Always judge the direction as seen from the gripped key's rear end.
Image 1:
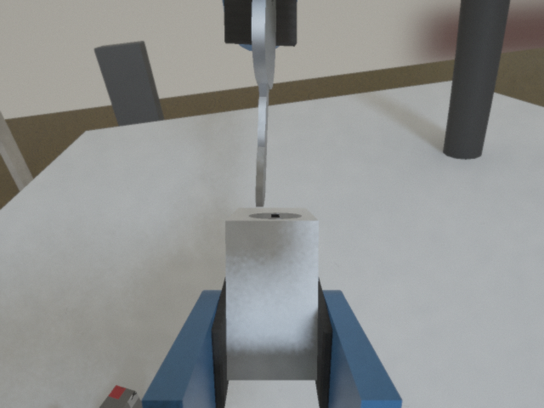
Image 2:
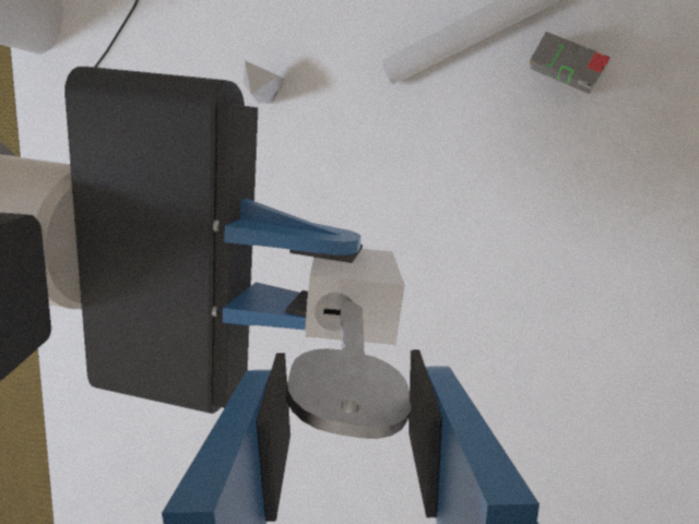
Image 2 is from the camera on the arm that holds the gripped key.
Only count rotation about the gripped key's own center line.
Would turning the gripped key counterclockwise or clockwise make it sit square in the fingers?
Counterclockwise
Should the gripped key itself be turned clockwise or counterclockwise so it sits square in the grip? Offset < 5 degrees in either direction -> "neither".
Counterclockwise
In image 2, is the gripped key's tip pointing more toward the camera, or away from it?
Away
